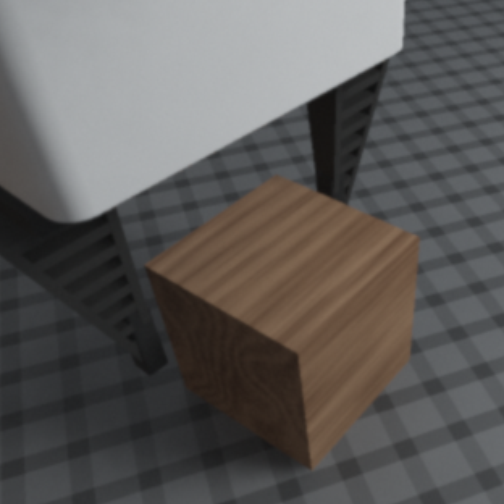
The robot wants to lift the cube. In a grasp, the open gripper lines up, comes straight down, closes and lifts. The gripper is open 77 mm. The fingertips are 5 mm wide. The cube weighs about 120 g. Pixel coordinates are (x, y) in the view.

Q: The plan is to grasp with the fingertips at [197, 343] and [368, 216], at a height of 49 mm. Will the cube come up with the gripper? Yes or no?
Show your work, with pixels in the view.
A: Way in: clear.
The fingers overlap it by 10 mm from their tips.
Width at the pads: 59 mm
Once gripped, the pads press on it head-on.
Weight: about 120 g
Center of mass: [293, 318], 1 mm horizontally from the middle of where it's gripped
The pads can hold that.
Answer: Yes
